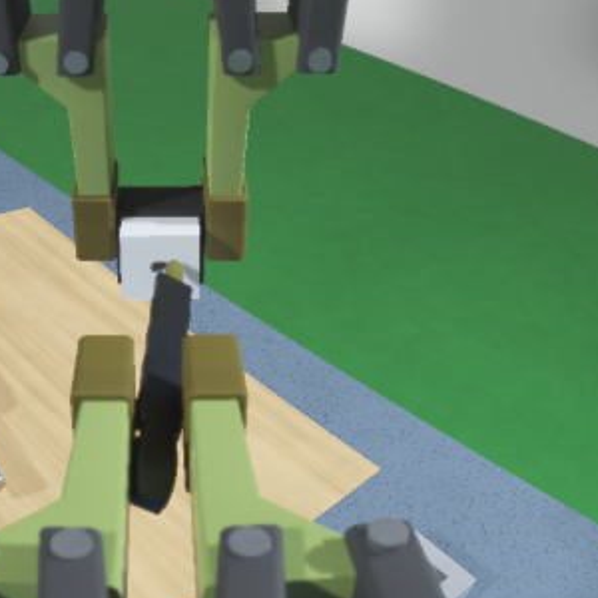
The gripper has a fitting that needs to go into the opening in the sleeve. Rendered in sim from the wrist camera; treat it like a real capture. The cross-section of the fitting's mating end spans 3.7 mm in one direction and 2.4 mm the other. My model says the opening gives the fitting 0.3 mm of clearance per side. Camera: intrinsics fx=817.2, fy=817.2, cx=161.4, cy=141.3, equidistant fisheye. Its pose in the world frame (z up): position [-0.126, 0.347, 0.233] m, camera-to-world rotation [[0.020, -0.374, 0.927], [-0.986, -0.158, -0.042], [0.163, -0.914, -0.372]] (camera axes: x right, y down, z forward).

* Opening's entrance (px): [160, 268]
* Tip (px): [176, 262]
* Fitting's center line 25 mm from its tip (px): [168, 333]
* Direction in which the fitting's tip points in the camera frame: [0.07, -0.37, 0.93]
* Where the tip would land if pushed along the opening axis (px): [175, 259]
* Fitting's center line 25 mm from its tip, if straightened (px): [176, 325]
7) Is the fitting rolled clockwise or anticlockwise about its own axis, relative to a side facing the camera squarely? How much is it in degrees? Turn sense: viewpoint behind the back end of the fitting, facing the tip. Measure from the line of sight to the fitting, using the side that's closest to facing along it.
Unclear from this view: probably between 27° clockwise and 2° anticlockwise. I'd look again from closer, or from another side.
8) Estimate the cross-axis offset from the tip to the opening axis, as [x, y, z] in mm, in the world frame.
[-0.2, 2.9, -2.5]
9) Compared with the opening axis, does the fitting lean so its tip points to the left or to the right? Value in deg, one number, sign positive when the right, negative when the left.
4
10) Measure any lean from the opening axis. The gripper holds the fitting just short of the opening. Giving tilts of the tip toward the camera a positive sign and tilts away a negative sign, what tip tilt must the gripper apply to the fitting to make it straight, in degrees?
-4°
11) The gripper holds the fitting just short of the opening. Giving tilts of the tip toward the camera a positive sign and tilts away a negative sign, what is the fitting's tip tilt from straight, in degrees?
+4°
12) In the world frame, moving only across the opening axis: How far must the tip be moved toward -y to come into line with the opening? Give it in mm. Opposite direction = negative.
-3
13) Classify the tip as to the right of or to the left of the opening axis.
Right
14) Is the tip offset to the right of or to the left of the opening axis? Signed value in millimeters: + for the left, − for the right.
-3
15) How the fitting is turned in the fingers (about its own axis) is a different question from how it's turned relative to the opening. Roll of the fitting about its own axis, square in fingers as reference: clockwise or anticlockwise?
Clockwise
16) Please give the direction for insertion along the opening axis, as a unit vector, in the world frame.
[1.00, 0.00, -0.07]
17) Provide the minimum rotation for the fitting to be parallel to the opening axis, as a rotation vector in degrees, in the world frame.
[0, 4, 3]
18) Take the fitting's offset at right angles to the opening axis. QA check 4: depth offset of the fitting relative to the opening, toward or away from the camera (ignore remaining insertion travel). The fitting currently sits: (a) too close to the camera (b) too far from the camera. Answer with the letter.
a
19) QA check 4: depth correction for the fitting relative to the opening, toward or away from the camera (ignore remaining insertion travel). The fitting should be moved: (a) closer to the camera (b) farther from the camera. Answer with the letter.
b
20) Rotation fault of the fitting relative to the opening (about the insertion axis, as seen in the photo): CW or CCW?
CW
